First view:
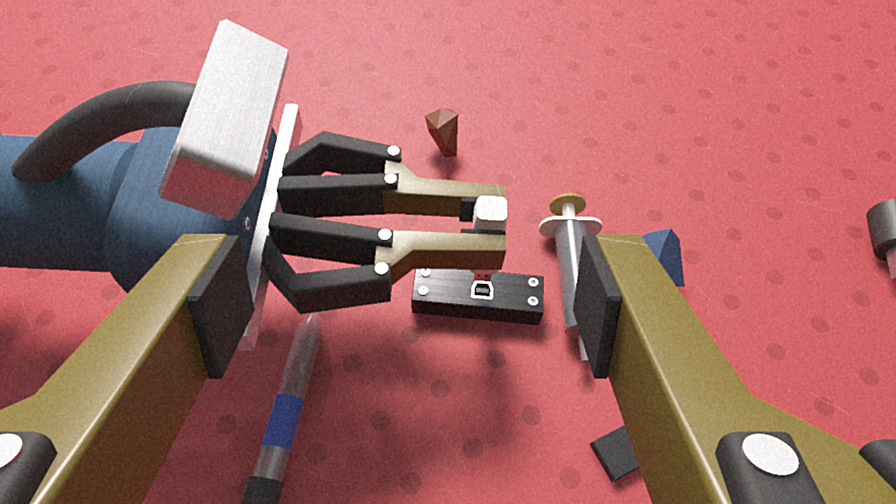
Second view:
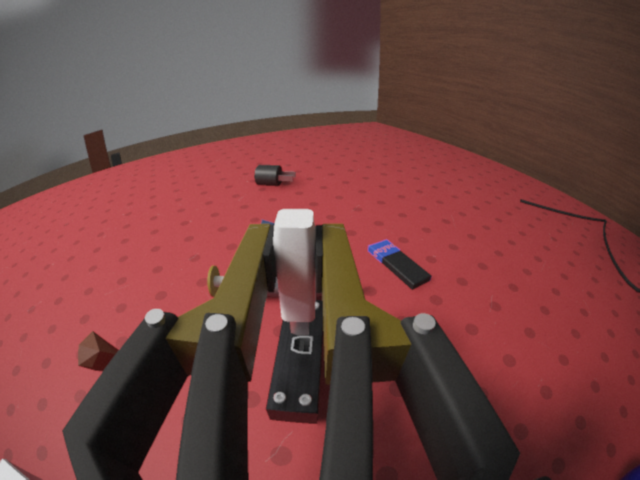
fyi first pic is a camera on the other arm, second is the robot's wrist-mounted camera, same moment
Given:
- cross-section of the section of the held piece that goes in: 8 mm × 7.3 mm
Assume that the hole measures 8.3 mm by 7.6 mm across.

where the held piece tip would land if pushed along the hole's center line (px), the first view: (479, 289)
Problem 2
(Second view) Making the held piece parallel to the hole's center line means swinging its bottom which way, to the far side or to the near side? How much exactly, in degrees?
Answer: 0°
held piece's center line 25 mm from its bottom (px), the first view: (486, 247)
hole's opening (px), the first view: (482, 289)
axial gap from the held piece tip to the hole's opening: 14.1 mm
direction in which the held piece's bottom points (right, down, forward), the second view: [0.00, 0.85, 0.53]
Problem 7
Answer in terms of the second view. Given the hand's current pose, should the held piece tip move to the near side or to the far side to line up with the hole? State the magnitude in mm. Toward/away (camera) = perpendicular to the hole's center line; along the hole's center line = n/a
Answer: 1.2 mm to the far side
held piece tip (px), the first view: (482, 275)
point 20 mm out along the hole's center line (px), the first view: (485, 269)
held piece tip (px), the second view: (300, 328)
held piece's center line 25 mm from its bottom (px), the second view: (297, 286)
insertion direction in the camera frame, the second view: [0.00, 0.85, 0.53]
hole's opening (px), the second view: (301, 344)
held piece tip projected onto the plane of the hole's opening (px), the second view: (301, 346)
